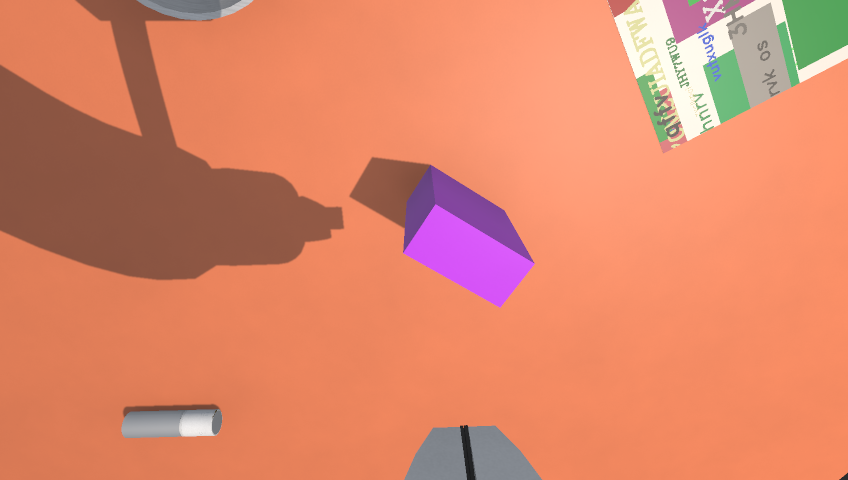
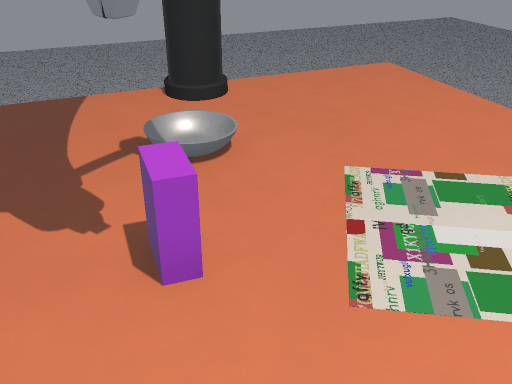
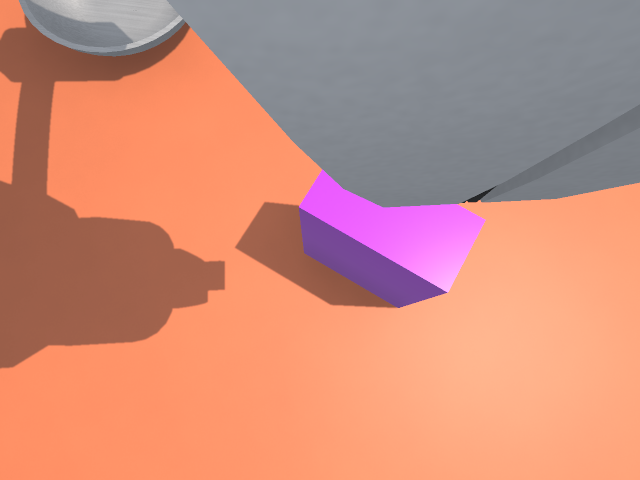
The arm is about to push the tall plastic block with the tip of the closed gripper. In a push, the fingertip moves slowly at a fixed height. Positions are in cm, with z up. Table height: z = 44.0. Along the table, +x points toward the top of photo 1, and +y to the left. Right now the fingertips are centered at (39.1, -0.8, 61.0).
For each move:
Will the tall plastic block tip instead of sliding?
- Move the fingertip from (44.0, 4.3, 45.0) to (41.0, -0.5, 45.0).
No
